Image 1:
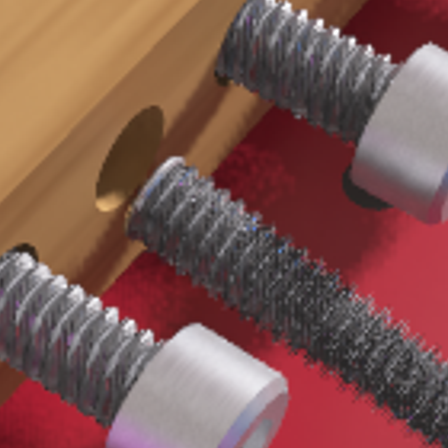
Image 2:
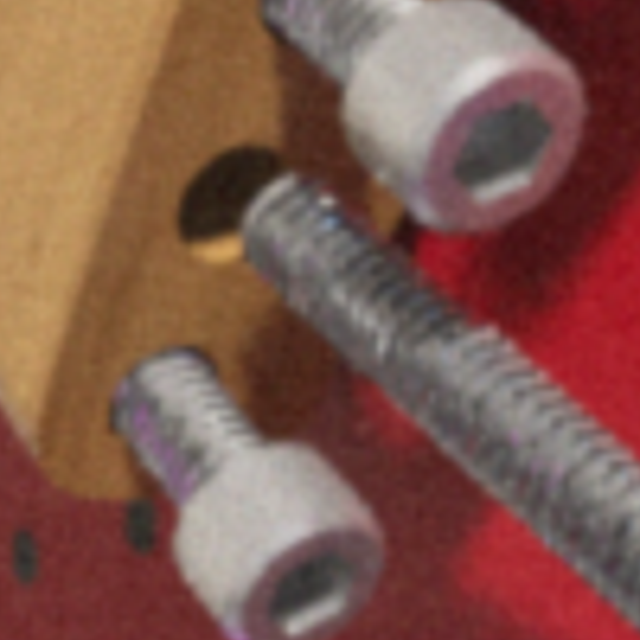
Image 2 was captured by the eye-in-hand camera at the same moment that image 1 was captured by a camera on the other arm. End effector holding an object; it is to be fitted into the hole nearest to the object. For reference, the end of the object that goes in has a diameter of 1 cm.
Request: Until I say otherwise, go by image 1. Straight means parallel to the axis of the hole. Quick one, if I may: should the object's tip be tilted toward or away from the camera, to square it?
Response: Away
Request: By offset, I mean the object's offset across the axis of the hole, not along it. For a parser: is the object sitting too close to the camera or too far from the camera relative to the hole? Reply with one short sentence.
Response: It is too far from the camera.
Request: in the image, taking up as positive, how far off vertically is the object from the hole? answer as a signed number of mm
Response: -2.0 mm
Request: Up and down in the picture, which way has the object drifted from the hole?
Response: Down
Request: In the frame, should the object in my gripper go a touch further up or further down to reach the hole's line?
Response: up
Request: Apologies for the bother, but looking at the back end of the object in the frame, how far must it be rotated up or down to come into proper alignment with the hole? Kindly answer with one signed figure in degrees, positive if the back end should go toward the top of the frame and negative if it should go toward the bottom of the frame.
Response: +5°
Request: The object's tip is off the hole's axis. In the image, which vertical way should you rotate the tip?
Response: Down
